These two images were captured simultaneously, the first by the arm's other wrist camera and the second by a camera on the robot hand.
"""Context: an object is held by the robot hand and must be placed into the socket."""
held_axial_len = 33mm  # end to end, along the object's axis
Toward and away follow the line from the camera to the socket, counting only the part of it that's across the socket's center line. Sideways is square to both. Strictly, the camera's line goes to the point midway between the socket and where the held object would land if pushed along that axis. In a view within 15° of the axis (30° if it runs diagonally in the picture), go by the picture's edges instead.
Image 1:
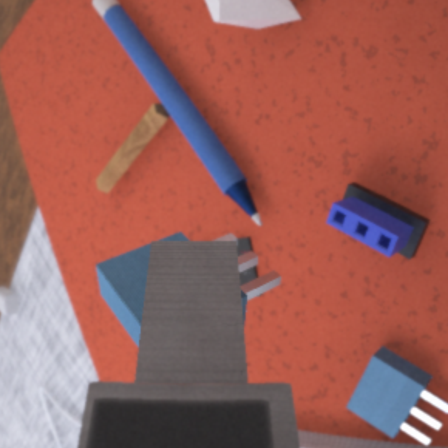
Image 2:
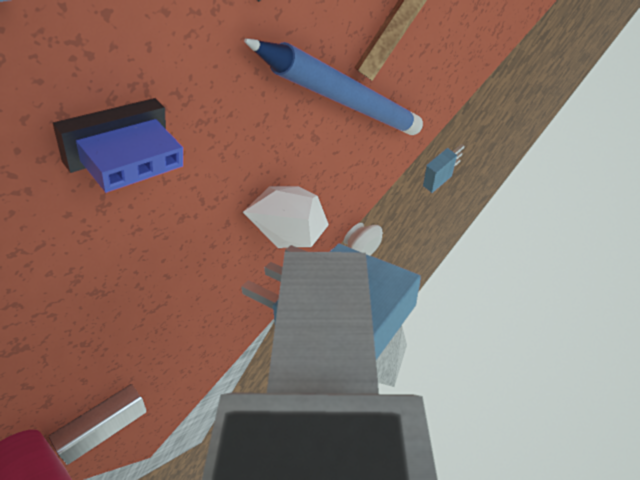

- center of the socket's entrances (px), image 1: (361, 229)
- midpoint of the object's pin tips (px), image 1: (254, 257)
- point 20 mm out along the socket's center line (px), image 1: (330, 243)
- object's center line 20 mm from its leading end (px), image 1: (179, 290)
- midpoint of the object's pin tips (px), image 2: (267, 268)
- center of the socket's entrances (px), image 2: (145, 169)
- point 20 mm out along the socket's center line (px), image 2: (185, 214)
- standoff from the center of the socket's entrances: 46 mm
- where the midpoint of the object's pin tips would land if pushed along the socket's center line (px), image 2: (166, 159)
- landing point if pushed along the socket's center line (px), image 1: (342, 222)

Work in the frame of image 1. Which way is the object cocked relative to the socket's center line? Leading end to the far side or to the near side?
near side

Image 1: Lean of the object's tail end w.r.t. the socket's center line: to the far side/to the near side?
far side

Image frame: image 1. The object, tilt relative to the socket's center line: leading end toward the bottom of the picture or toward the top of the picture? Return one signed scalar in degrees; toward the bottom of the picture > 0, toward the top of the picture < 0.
-2

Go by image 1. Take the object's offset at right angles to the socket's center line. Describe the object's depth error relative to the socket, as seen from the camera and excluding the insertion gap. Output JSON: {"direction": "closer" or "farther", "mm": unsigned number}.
{"direction": "farther", "mm": 5}

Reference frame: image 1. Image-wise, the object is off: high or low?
High

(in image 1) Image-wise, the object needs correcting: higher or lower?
Lower

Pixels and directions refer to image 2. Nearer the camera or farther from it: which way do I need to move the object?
Nearer the camera.

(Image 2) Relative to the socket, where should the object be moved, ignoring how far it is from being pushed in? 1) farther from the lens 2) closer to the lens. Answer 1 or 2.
2
